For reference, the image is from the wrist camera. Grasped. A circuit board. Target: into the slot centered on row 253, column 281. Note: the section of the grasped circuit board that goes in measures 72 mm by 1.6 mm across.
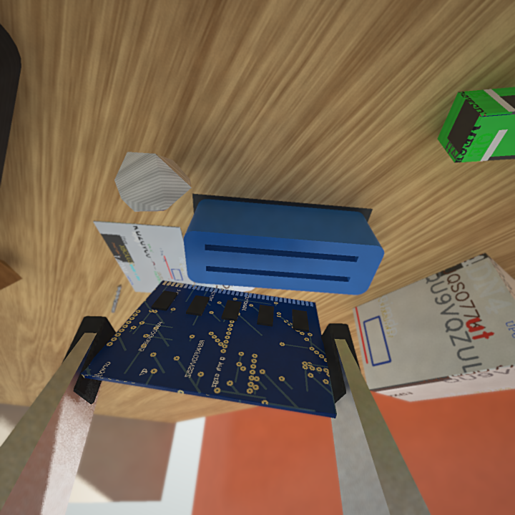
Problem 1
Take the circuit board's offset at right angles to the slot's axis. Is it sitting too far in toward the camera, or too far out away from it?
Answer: Too far out away from it

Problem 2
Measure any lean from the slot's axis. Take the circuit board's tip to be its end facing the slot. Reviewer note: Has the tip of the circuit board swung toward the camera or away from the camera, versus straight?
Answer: The tip has swung 14° away from the camera.

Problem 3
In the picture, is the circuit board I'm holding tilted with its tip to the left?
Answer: No

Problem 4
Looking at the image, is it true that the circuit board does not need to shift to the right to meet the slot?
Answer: No

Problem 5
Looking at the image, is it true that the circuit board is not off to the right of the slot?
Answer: Yes

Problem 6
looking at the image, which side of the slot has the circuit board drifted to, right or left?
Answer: left
